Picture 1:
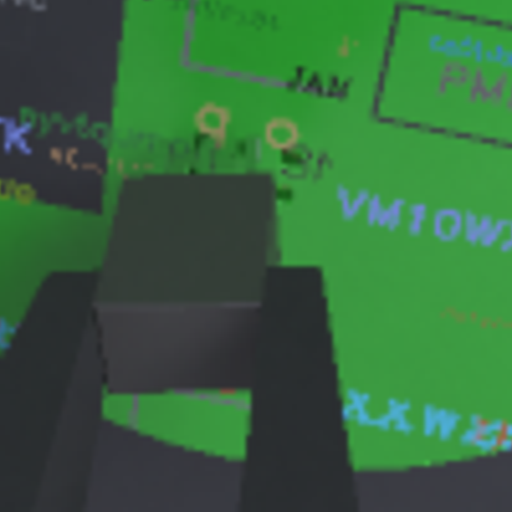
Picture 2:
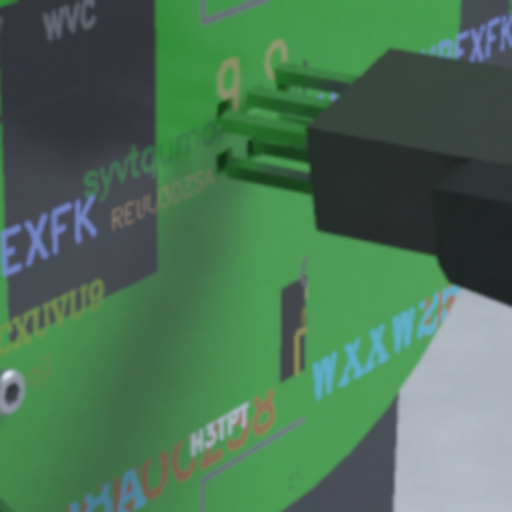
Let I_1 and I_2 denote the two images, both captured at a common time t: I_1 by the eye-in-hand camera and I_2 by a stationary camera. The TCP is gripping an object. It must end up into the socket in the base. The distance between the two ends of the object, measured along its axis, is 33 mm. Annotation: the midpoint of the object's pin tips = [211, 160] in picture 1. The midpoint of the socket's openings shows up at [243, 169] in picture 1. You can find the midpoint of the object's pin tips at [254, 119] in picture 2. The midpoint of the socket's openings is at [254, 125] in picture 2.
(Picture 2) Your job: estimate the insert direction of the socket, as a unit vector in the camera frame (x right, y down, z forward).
[-0.80, -0.27, 0.53]
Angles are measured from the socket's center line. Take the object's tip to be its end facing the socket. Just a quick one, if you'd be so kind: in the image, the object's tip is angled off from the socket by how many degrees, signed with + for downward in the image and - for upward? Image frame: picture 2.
+2°
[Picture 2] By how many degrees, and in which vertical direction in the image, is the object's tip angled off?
2° down
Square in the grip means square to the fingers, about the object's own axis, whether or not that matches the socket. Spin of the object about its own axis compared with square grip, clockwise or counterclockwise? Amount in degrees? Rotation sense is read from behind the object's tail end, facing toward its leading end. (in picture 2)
0°
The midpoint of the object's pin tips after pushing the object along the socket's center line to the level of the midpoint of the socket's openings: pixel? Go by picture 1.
[215, 149]
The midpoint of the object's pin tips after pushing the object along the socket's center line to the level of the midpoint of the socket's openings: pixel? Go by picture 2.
[233, 114]
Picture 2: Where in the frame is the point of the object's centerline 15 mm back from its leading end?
[390, 145]
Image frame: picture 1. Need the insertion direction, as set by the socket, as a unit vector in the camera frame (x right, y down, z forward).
[0.14, -0.54, 0.83]
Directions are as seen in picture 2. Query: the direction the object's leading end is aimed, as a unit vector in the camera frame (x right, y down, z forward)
[-0.85, -0.24, 0.47]
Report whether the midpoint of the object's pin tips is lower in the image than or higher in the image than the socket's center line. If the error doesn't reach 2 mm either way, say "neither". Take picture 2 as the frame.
neither
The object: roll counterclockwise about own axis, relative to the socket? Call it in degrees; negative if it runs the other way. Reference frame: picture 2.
13
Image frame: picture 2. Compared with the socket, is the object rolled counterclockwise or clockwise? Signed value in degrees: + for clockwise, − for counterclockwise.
-13
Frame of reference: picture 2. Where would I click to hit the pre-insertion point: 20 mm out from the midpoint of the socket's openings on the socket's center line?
[427, 164]
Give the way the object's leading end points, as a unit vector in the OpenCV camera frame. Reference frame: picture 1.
[0.06, -0.55, 0.83]
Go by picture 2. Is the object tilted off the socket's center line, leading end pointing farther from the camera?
No
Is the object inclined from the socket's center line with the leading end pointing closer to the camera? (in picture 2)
Yes
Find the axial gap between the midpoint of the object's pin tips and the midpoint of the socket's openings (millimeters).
2.5
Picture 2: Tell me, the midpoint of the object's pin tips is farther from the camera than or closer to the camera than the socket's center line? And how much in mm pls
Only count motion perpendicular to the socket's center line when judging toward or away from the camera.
4.1 mm closer
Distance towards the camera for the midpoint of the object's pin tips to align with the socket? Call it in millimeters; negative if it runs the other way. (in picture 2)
-4.1
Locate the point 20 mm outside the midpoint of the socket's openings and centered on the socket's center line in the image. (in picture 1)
[216, 272]
